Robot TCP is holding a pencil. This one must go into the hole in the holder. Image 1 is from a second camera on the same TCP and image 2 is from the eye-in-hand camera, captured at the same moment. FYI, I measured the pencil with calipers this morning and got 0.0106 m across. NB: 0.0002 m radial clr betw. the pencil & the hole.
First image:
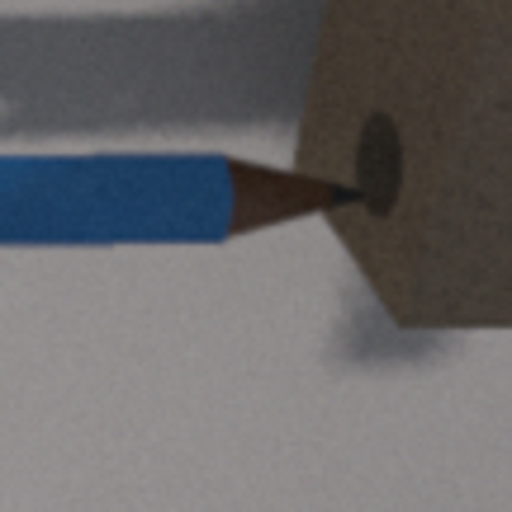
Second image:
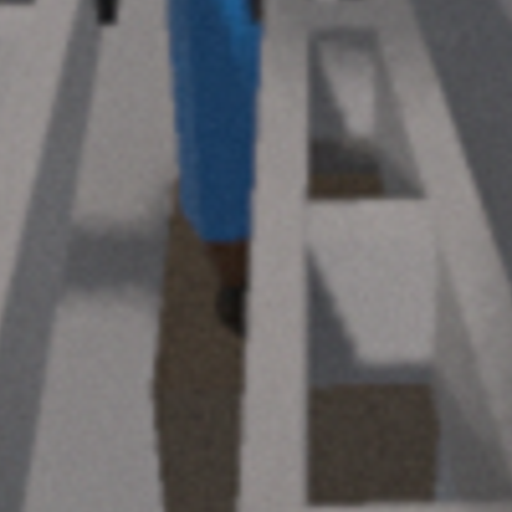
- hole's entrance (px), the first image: (378, 164)
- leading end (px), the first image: (361, 195)
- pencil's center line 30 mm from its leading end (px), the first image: (67, 199)
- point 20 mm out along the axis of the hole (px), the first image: (180, 168)
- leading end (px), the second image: (233, 297)
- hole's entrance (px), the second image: (261, 301)
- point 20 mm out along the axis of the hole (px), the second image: (257, 179)
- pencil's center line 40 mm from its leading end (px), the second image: (219, 34)
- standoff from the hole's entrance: 1.2 mm
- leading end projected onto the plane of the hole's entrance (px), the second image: (233, 304)
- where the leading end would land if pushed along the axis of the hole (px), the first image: (372, 194)
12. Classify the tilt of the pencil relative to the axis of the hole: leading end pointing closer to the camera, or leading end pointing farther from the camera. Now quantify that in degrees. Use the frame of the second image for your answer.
0°
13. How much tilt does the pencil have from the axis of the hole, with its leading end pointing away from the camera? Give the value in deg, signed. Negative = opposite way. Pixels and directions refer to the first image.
0
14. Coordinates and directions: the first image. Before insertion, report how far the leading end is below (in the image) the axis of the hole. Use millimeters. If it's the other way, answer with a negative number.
3.0
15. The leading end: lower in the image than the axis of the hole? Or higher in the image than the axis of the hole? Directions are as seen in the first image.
lower
